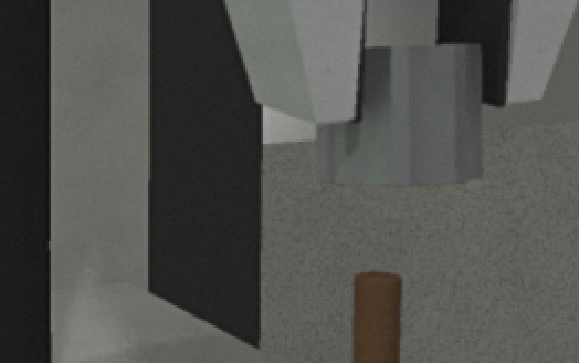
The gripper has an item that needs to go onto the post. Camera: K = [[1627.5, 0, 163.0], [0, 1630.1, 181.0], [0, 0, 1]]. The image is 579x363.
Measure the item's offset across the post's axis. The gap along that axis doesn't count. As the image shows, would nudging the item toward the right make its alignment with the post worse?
Yes
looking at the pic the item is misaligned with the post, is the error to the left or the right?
to the right
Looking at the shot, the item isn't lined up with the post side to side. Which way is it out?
Right
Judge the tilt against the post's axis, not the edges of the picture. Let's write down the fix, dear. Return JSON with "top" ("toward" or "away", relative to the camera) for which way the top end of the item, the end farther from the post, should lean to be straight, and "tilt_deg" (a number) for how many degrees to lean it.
{"top": "toward", "tilt_deg": 5}
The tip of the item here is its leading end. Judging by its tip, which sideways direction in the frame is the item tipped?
Right
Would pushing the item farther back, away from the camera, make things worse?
Yes
